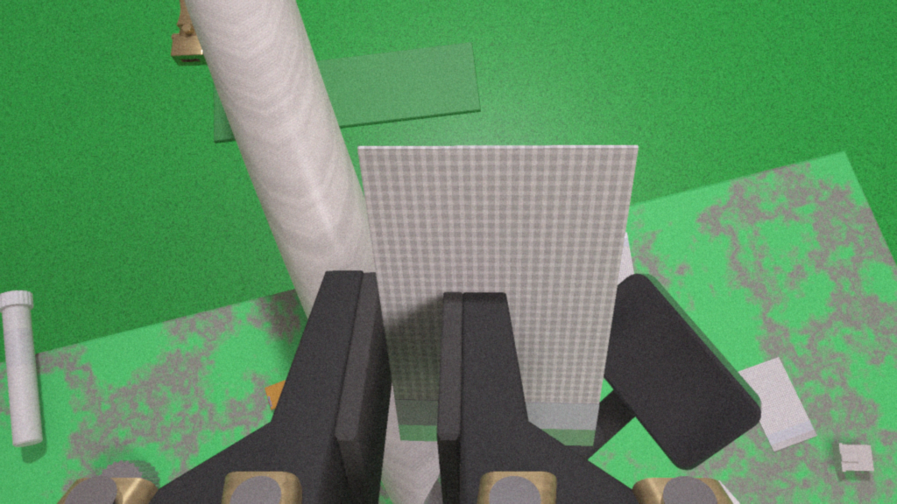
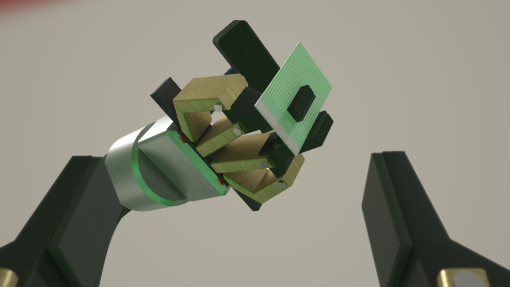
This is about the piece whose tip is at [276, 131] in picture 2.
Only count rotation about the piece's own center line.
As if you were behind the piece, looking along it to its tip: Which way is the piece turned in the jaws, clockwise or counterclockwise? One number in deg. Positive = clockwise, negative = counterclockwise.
+2
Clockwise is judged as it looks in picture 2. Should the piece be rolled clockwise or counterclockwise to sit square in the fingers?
clockwise
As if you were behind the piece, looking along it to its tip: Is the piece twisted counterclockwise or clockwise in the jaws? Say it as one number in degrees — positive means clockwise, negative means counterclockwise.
+2
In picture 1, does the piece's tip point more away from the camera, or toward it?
away
